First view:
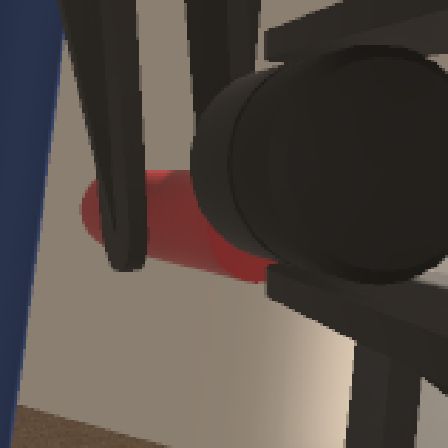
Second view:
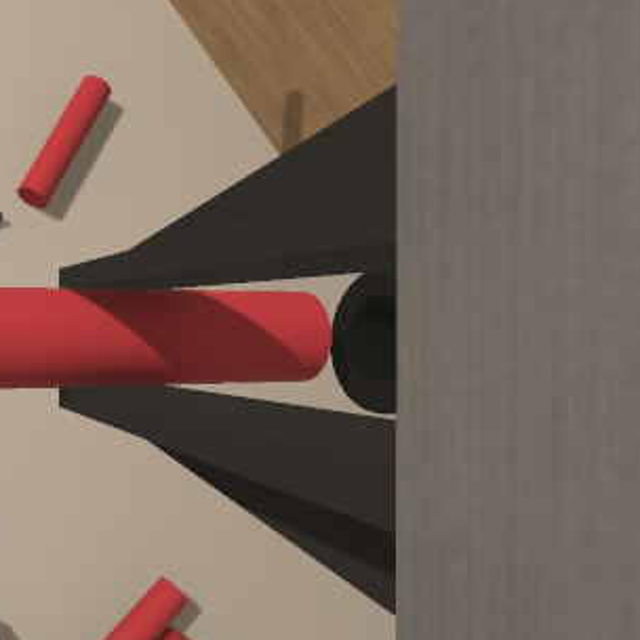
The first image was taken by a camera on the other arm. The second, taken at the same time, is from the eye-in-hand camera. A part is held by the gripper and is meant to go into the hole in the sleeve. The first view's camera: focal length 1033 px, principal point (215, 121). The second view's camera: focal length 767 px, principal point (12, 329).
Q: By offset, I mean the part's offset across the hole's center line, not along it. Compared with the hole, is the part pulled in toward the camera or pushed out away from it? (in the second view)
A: Pushed out
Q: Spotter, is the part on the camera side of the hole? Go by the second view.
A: No
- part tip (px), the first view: (259, 226)
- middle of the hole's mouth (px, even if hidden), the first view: (281, 163)
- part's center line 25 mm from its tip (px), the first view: (204, 219)
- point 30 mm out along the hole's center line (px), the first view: (221, 163)
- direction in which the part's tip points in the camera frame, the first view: [0.36, -0.05, -0.93]
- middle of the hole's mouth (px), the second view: (381, 338)
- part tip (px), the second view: (300, 336)
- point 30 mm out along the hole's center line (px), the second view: (245, 327)
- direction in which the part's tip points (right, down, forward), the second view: [0.96, 0.00, 0.28]
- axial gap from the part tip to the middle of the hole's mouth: 10.7 mm
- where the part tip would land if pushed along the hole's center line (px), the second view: (345, 339)
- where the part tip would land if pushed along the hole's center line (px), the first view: (283, 230)
